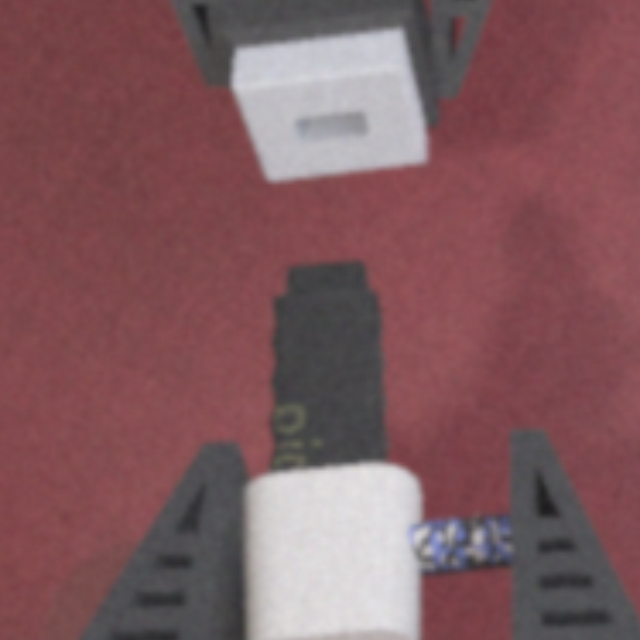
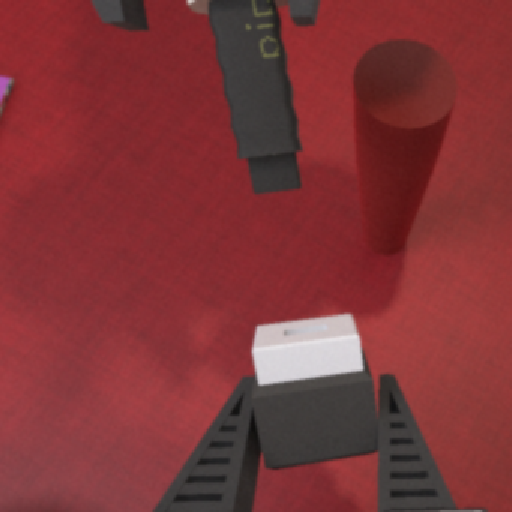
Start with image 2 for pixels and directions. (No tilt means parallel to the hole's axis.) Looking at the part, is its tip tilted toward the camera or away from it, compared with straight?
toward

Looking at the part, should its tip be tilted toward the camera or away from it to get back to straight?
away

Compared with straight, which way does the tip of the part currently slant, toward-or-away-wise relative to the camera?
Toward the camera

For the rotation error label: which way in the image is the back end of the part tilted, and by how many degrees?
Left, 2°

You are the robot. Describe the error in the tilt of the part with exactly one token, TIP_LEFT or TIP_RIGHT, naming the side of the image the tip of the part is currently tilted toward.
TIP_RIGHT

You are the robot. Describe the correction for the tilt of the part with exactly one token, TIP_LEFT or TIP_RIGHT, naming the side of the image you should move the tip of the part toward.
TIP_LEFT

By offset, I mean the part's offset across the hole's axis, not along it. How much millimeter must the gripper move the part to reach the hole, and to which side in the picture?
1 mm to the right

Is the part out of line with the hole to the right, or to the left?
left

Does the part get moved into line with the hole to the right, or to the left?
right

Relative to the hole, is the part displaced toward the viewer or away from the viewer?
Toward the viewer

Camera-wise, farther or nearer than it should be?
Nearer
